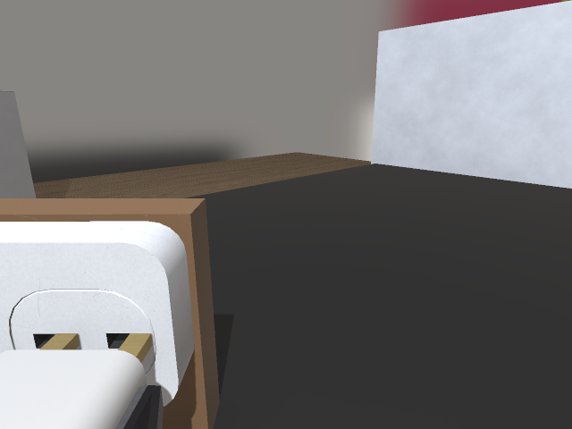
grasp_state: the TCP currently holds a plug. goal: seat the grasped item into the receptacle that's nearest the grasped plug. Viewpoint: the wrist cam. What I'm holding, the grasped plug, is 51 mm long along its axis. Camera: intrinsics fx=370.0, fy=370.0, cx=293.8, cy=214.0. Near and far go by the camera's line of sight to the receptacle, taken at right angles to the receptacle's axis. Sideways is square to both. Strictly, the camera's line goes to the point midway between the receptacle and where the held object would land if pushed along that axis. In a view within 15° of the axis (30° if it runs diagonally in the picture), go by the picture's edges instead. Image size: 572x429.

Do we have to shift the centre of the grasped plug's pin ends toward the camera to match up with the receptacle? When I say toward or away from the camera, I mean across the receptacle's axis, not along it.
No
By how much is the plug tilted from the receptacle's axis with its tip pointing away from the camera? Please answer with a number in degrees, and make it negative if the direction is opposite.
0
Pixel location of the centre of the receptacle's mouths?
(83, 341)
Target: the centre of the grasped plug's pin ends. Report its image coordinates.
(105, 338)
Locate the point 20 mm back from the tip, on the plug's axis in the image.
(66, 385)
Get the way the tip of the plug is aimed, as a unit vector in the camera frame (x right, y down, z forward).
[0.00, -0.27, 0.96]
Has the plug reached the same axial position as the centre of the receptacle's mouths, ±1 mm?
Yes
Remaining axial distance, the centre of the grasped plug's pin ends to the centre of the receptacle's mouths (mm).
0.2 mm
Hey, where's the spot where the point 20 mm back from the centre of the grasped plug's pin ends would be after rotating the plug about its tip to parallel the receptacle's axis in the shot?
(67, 386)
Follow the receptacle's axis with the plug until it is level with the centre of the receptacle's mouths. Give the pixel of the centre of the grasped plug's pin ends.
(106, 337)
